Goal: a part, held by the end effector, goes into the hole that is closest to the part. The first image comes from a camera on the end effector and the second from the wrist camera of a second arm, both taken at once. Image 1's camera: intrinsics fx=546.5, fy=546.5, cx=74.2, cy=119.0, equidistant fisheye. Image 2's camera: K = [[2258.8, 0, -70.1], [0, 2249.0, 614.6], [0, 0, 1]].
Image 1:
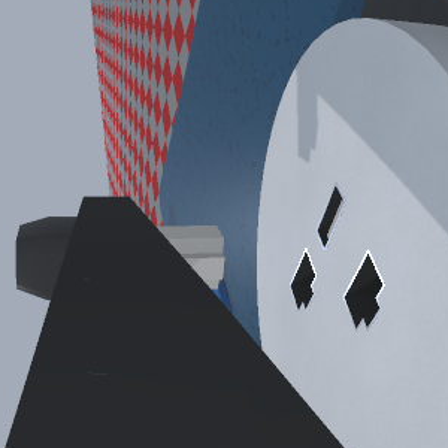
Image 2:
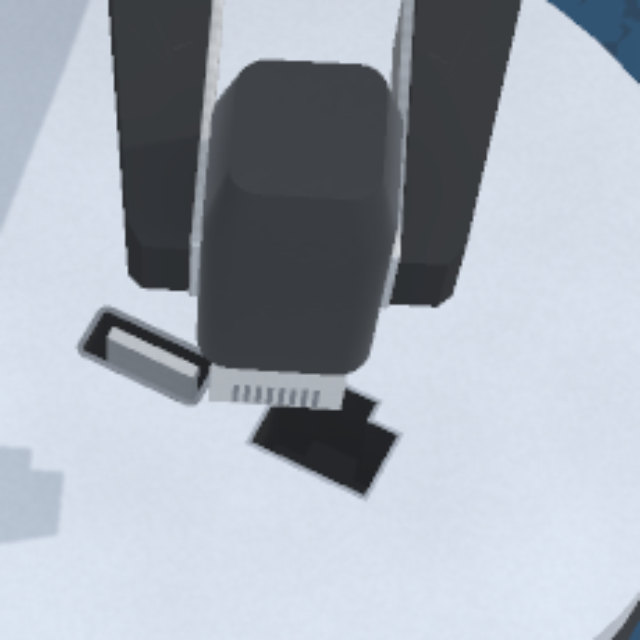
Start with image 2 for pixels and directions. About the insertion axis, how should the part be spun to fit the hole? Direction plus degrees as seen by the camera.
CW 23°
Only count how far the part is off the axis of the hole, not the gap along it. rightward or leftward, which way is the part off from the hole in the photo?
leftward
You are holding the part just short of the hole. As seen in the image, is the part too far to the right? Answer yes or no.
No
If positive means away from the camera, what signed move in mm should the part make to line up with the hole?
+3 mm
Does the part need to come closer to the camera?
No.
